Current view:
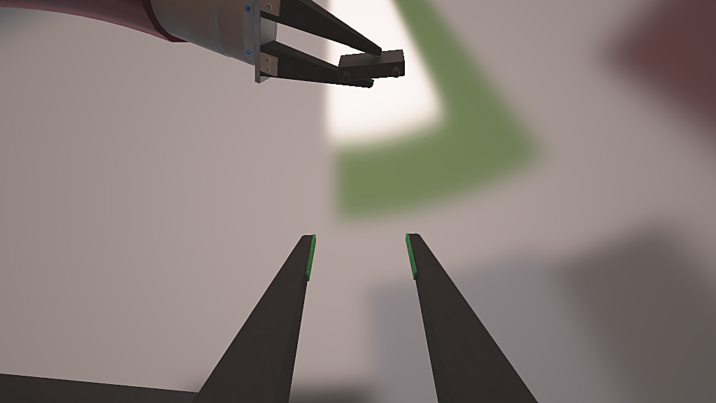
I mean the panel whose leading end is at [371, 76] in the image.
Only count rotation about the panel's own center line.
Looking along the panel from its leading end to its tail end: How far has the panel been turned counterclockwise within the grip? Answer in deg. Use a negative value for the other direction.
19
